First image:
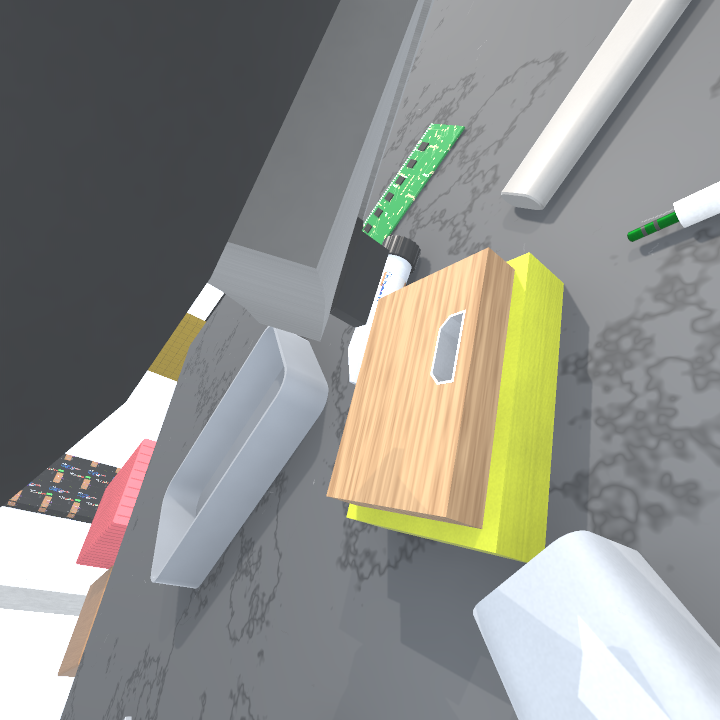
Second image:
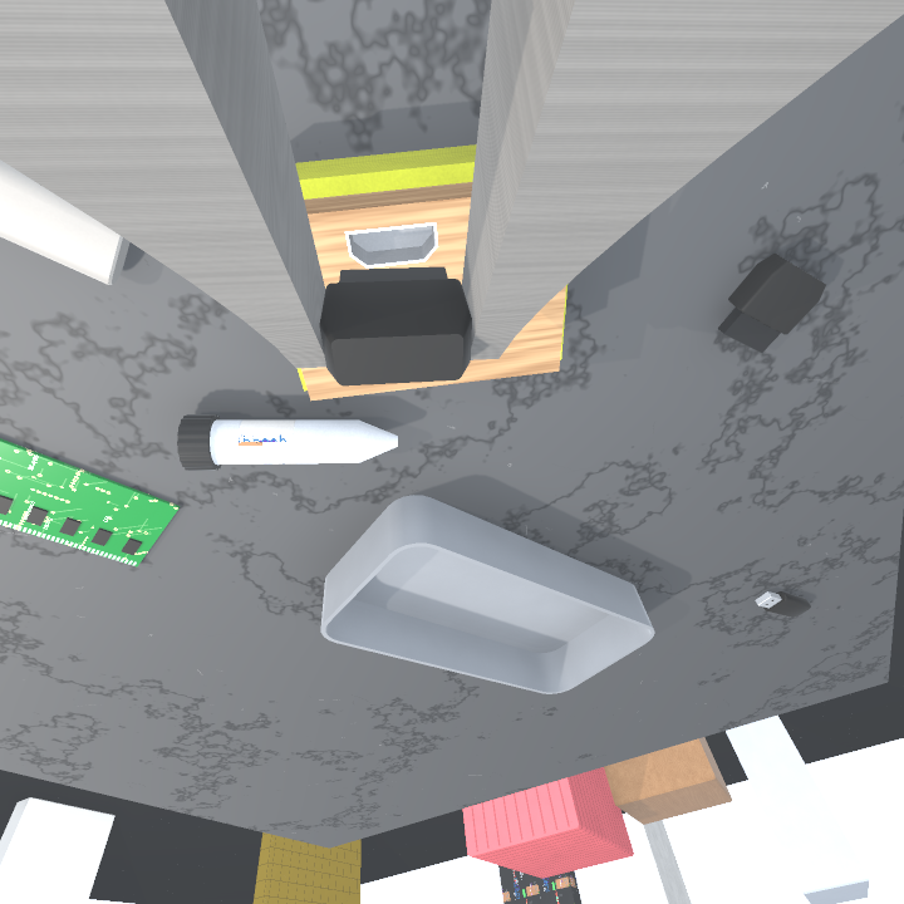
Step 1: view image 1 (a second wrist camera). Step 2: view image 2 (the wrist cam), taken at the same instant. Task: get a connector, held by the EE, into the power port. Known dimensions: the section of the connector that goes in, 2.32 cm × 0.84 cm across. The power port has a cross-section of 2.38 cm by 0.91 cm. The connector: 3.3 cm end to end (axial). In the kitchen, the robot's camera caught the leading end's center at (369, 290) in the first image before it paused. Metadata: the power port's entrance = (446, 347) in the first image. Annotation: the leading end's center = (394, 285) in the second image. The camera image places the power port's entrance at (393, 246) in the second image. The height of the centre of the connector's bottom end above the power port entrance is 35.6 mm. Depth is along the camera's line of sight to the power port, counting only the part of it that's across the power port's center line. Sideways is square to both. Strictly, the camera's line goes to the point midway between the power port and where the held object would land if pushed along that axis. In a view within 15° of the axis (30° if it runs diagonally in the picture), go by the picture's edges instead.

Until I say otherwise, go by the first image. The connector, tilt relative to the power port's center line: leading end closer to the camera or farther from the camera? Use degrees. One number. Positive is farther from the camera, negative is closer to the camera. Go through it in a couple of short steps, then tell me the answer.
If it were straight, the connector would be seen about 65° from end-on
It's seen about 65° from end-on
Its tail end leans 65 - 65 = 0°
=> 0

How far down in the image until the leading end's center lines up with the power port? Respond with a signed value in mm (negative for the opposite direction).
2.2

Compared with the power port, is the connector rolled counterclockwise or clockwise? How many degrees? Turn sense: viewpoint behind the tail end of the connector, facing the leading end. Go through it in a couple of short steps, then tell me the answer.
Across its leading end, its midline runs from (357, 327) to (381, 255)
Matched to the power port, that would run from (359, 327) to (379, 256)
So it's rolled about 5° clockwise
=> 5 degrees clockwise

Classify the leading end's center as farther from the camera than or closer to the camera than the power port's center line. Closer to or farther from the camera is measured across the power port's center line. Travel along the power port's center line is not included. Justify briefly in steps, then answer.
The first image: leading end at (369, 290), power port at (446, 347)
The second image: leading end at (394, 285), power port at (393, 246)
Let g be the gap along the axis, d the offset away from the first image's camera, and s the offset downward in the first image
s ≈ -2.2 mm
In the first image it looks 26.2 mm out along the axis: 0.79 g + 0.62 d + 0.01 s = 26.2
In the second image it looks 8.4 mm out along the axis: 0.33 g + 0.81 d + 0.47 s = 8.4
Solving: g = 35.4 mm, d = -2.8 mm
=> Closer
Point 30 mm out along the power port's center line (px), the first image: (376, 304)
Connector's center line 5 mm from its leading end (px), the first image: (355, 281)
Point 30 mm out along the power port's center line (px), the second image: (396, 290)
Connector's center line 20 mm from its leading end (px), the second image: (397, 327)
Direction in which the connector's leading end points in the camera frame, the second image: [-0.11, -0.65, 0.75]
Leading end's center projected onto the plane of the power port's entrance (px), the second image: (391, 233)
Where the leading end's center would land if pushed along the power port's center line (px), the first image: (455, 345)
